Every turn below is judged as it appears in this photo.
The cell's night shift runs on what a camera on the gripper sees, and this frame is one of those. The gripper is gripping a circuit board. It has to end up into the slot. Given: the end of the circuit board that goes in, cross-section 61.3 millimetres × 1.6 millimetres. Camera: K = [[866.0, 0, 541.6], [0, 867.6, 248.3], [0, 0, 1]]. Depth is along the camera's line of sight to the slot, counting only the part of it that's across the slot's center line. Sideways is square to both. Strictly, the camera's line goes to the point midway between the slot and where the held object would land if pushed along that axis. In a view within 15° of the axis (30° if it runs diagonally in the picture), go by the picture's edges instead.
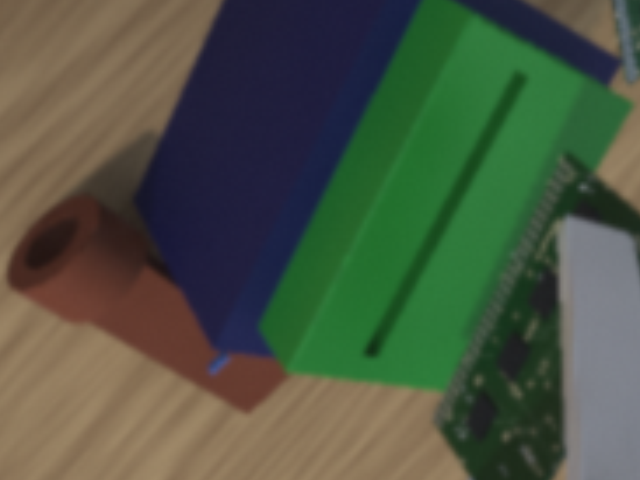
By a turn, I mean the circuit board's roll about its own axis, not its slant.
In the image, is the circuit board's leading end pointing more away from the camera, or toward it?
away

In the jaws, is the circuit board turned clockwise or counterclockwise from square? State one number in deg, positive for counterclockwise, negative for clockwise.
-9
